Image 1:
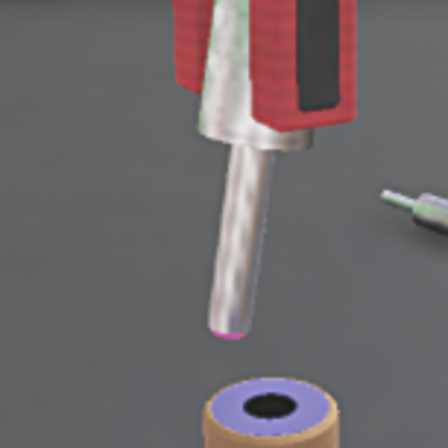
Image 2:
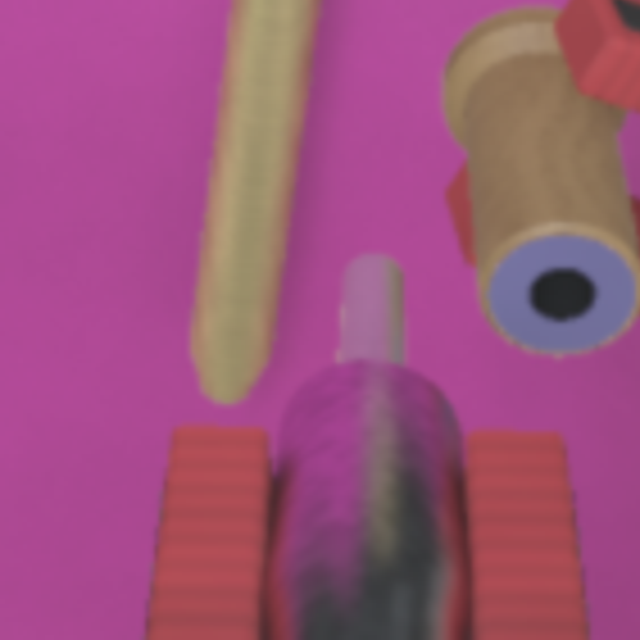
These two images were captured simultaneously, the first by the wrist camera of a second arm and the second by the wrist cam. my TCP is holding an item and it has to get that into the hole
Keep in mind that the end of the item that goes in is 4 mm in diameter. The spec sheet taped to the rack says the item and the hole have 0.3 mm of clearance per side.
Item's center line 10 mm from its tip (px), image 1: (242, 224)
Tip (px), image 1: (227, 333)

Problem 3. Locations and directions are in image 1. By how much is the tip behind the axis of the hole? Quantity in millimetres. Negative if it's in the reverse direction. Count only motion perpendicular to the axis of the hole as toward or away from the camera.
12.0

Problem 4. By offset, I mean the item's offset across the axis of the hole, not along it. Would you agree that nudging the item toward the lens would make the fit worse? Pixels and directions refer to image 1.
No
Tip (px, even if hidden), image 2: (374, 277)
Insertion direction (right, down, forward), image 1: [0.04, 0.98, 0.17]

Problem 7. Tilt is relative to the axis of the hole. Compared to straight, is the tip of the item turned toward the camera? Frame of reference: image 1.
Yes

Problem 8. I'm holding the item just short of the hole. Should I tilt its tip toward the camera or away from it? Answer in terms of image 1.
Away from the camera.
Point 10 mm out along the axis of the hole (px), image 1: (266, 290)
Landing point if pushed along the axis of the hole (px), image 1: (227, 343)
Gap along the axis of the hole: 1.0 mm
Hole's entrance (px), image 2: (562, 294)

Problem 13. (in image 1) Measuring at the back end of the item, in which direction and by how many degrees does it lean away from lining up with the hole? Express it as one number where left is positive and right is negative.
-10°

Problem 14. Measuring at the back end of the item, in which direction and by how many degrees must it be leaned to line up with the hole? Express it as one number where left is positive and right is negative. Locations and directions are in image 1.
+10°
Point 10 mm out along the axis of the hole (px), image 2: (578, 410)

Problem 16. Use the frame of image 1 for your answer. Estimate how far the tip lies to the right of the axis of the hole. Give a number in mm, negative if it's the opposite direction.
-3.4

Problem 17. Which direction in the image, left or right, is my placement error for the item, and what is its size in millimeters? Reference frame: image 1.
Left, 3.4 mm
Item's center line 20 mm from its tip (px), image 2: (369, 466)
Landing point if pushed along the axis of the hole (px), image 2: (373, 266)
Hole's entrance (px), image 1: (270, 406)
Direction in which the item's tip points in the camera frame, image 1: [-0.14, 0.99, 0.06]
